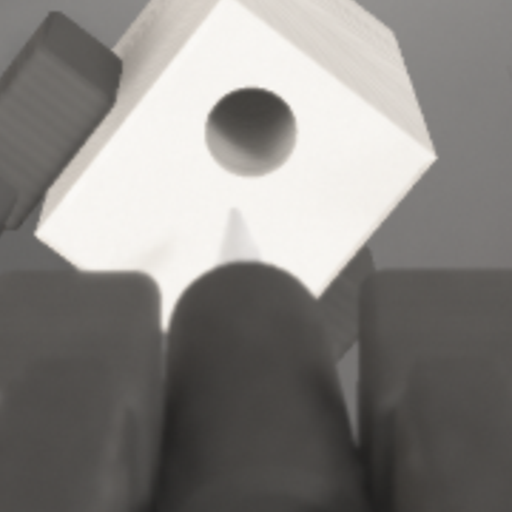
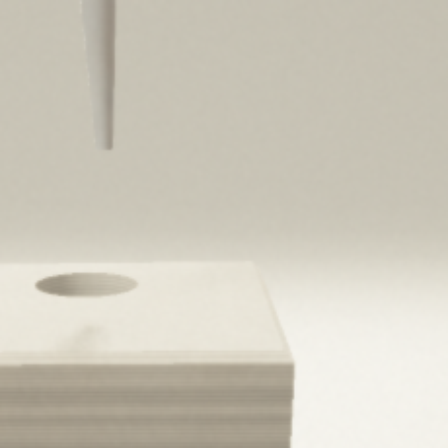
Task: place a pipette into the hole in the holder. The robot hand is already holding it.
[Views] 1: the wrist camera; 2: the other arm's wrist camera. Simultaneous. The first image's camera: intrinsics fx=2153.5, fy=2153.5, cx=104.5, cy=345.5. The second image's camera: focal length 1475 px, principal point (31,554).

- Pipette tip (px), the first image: (234,214)
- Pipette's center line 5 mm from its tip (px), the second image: (101,80)

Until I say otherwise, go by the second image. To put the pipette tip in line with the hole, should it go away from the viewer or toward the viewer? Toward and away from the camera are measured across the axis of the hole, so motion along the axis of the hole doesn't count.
Away

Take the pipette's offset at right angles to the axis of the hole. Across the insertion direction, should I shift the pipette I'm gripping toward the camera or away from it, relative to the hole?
I should shift it away from the camera.
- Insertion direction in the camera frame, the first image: [0.06, -0.34, 0.94]
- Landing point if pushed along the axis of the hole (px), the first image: (234,179)
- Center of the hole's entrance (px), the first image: (251,132)
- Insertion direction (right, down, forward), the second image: [0.02, 0.91, 0.41]
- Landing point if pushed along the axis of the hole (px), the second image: (105,297)
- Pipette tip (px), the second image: (104,149)
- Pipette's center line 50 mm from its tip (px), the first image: (249,364)
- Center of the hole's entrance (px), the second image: (86,284)
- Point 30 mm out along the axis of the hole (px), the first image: (254,227)

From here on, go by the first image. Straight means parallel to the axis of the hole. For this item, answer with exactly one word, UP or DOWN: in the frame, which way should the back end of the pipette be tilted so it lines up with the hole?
DOWN

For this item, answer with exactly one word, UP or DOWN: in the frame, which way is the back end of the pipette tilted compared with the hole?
UP
